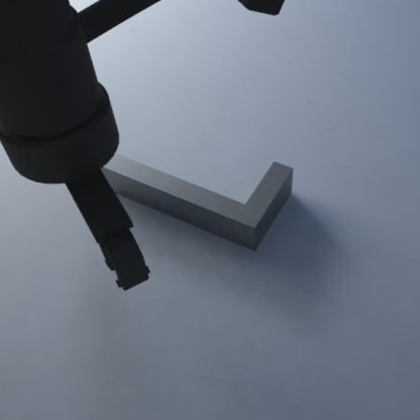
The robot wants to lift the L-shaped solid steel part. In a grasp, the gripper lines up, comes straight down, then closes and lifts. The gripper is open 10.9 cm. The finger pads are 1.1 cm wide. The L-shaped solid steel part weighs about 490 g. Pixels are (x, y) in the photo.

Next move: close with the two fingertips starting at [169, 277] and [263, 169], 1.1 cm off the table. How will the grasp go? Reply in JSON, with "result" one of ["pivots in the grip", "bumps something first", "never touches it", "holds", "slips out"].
{"result": "holds"}
